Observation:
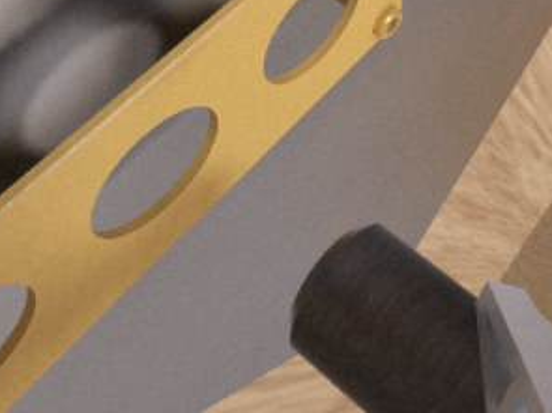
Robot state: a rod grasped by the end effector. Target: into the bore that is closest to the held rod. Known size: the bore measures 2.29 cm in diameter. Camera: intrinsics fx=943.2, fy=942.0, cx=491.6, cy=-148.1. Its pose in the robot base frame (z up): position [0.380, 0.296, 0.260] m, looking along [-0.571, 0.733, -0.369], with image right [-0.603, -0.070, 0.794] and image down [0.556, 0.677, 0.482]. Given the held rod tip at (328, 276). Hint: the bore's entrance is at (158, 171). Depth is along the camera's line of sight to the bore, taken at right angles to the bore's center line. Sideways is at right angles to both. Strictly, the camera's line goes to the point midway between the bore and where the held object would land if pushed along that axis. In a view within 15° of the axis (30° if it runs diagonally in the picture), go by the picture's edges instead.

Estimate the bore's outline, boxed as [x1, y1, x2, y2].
[90, 106, 218, 239]

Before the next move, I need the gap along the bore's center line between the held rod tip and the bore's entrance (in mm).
31

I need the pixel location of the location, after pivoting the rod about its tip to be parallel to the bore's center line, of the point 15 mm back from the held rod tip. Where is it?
(413, 351)

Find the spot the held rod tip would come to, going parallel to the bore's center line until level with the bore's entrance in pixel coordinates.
(173, 138)

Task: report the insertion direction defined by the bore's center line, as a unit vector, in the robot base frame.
[0.00, 0.00, -1.00]

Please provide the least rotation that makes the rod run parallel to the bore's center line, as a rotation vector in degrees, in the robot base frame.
[-4, 1, 0]

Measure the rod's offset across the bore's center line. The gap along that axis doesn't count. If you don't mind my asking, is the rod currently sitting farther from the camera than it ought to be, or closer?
closer

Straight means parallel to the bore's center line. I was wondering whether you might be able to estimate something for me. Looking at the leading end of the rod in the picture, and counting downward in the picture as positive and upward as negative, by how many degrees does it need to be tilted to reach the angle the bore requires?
-2°

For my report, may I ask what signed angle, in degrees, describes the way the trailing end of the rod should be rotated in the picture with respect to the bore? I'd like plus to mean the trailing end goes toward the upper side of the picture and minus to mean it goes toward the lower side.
-2°

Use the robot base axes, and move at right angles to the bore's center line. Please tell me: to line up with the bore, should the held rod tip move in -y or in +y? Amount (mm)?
5 mm +y

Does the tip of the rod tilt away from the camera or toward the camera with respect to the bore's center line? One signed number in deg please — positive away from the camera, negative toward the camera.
+3

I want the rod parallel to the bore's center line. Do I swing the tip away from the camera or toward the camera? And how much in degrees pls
3 degrees toward

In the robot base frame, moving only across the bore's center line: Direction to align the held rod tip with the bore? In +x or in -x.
+x

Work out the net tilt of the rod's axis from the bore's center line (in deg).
4
